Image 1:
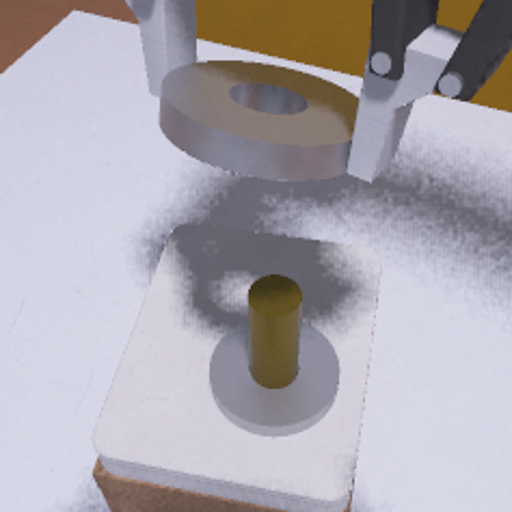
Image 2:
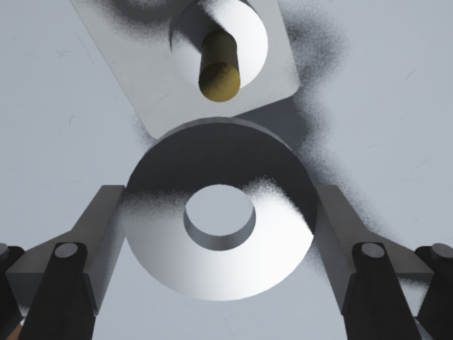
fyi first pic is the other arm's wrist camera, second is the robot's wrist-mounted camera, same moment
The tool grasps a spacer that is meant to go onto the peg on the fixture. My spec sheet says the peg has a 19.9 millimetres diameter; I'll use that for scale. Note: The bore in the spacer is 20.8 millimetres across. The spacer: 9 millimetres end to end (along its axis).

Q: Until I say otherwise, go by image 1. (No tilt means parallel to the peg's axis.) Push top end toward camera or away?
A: toward

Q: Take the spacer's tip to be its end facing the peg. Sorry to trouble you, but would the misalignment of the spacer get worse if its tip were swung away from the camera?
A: No

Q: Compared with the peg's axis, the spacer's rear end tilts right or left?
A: Right

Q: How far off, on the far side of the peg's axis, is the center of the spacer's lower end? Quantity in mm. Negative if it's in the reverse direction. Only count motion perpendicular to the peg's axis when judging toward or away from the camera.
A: -6

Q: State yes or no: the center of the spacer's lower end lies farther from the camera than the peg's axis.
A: No

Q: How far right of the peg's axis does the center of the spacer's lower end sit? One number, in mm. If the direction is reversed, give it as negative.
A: -4

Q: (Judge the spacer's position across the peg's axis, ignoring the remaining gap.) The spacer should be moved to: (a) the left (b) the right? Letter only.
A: b
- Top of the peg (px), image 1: (274, 295)
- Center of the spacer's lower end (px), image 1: (262, 132)
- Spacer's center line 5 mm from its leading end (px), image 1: (265, 114)
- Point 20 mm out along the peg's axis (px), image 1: (275, 258)
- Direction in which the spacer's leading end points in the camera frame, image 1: [-0.15, 0.77, 0.62]
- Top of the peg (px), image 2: (219, 82)
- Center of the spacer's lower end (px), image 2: (219, 205)
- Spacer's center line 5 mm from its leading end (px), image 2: (219, 212)
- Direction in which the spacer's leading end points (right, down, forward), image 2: [-0.01, -0.31, 0.95]
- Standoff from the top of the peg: 77 mm
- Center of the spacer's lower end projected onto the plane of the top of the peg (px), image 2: (219, 96)
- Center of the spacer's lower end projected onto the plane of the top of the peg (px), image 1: (264, 308)

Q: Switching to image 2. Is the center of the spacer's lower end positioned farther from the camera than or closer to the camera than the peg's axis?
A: Farther

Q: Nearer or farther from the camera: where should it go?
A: nearer
